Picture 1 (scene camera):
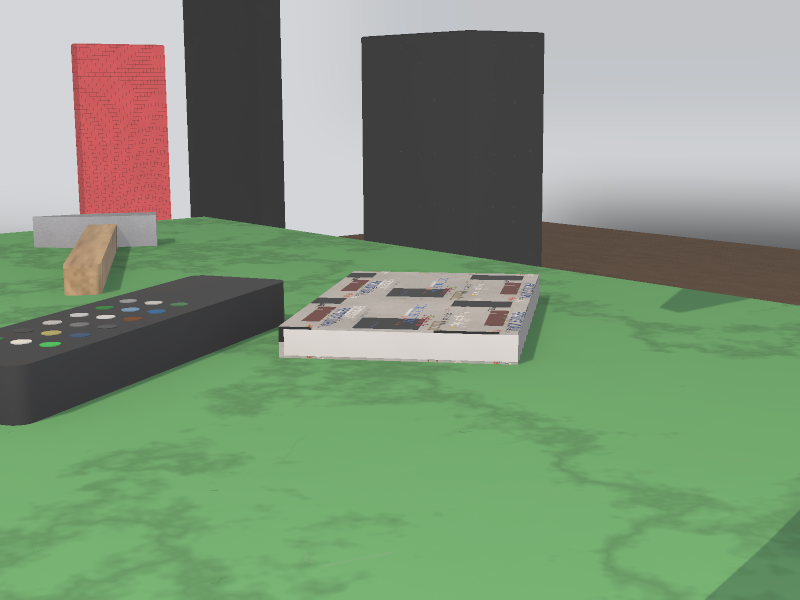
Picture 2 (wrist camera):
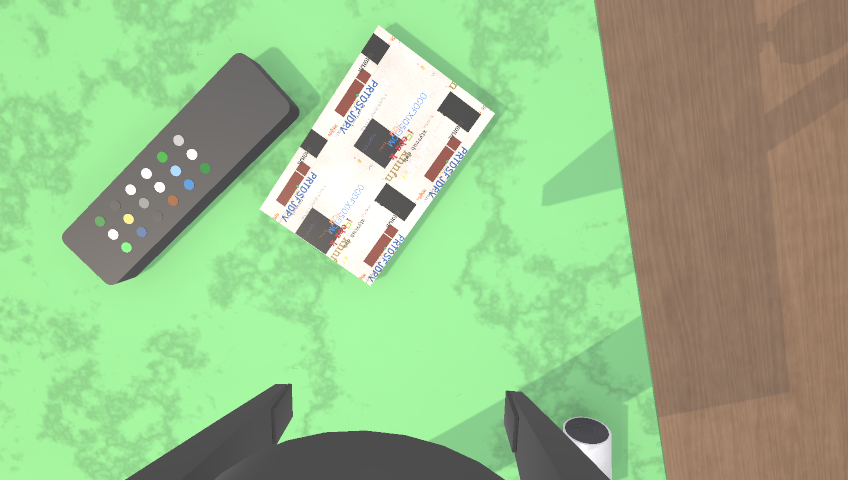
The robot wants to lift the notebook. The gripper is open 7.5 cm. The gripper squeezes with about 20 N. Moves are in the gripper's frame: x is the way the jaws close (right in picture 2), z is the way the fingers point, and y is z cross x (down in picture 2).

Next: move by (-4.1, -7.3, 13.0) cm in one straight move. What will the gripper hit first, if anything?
Nothing

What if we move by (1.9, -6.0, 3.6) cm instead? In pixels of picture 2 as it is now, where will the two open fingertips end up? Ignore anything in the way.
(363, 222) and (542, 227)

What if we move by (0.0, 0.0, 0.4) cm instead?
(296, 393) and (502, 400)

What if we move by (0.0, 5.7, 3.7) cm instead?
(323, 467) and (483, 472)

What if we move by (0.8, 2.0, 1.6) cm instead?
(327, 424) and (514, 430)

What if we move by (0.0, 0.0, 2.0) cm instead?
(310, 371) and (495, 377)
